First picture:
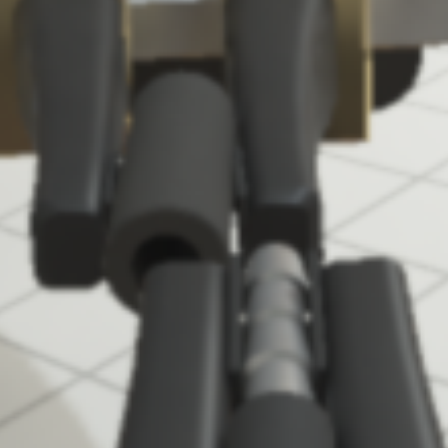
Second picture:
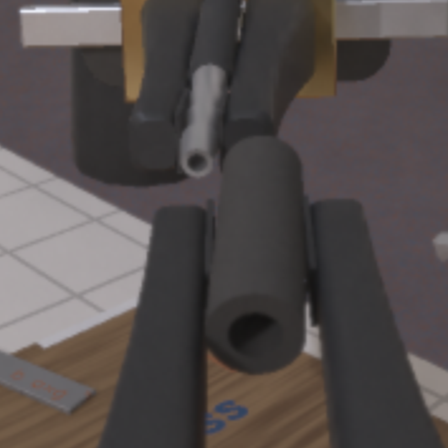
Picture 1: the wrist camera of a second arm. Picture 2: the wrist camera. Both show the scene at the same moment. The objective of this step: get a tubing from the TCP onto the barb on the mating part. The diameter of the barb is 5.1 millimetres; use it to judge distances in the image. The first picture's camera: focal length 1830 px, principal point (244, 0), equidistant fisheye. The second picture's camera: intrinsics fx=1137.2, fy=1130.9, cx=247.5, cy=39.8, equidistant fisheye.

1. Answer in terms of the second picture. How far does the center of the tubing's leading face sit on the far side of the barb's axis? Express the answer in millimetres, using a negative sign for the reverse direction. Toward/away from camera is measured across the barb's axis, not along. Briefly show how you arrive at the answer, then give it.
The second picture: leading end at (262, 170), barb at (197, 163)
The first picture: leading end at (166, 266), barb at (274, 268)
Let g be the gap along the axis, d the offset away from the second picture's camera, and s the offset to the right in the second picture
s ≈ 8.2 mm
In the second picture it looks -0.3 mm out along the axis: 0.47 g + 0.88 d - 0.05 s = -0.3
In the first picture it looks 0.4 mm out along the axis: 0.39 g - 0.91 d - 0.12 s = 0.4
Solving: g = 1.7 mm, d = -0.8 mm
Answer: -0.8
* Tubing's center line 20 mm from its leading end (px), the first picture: (176, 176)
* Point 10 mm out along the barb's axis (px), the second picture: (191, 202)
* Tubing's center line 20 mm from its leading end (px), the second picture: (258, 256)
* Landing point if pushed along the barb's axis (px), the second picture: (262, 163)
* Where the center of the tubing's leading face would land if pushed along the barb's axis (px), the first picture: (165, 275)
